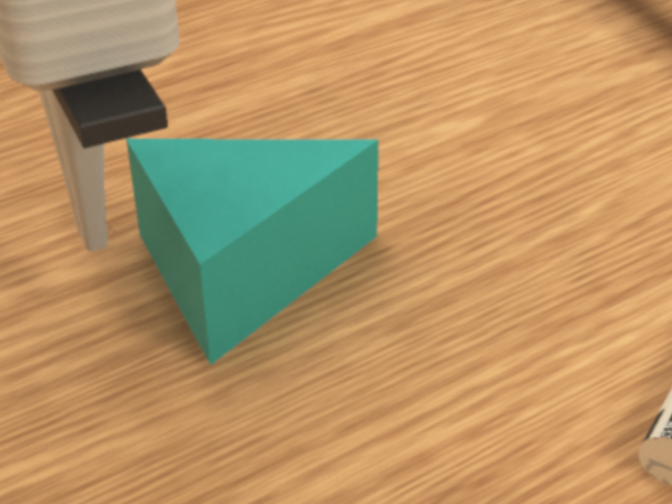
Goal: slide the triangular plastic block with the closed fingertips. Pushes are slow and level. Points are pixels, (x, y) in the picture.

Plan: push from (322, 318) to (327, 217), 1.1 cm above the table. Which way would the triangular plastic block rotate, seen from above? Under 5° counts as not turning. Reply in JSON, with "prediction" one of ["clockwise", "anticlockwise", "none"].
{"prediction": "anticlockwise"}
